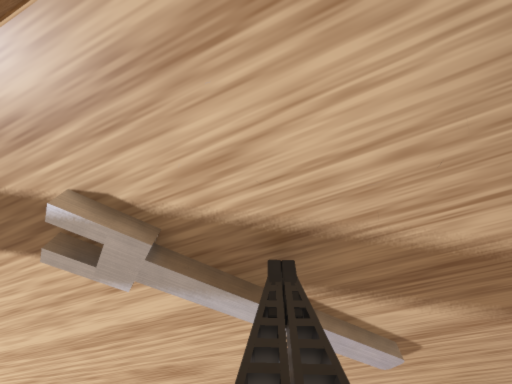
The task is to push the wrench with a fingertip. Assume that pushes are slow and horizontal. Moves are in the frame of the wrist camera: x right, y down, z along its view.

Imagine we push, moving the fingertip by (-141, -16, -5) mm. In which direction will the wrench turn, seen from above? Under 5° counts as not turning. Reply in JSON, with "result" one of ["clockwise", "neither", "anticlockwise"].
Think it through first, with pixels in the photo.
The push goes from (280, 265) to (45, 241).
In the photo, it goes mostly left.
The center of mass is at (243, 300).
The push's line passes above the center of mass.
Pushing left, above the center of mass, turns it counterclockwise.
Answer: {"result": "anticlockwise"}

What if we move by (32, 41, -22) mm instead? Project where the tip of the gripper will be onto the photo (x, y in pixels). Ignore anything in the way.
(346, 358)

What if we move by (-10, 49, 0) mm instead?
(263, 345)

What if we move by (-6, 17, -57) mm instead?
(282, 366)
